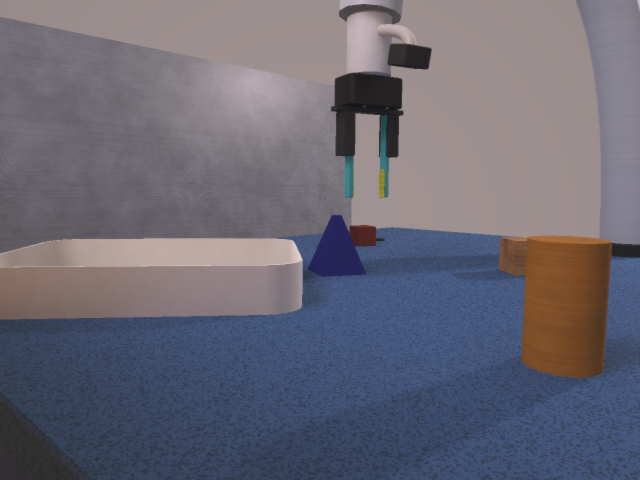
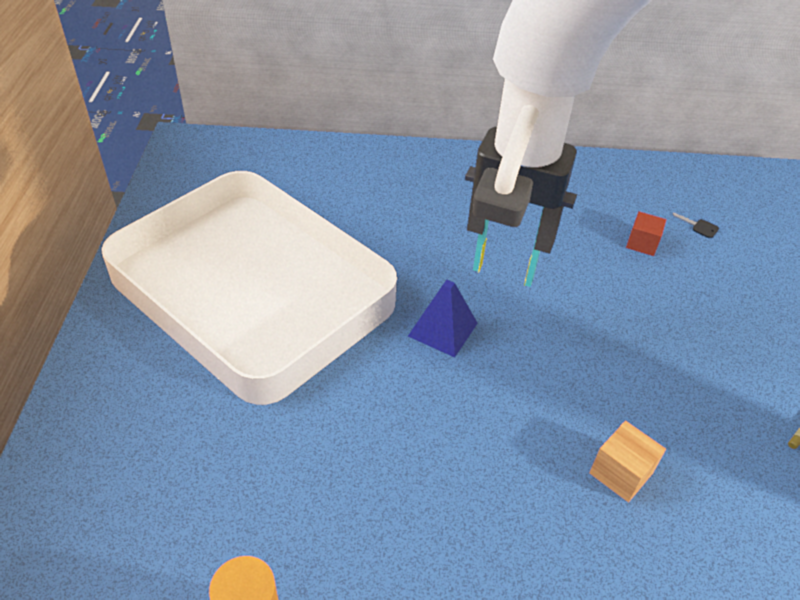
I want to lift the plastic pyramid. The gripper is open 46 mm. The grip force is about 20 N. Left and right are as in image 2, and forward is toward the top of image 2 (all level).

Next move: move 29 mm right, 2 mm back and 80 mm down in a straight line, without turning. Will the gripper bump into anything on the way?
No.
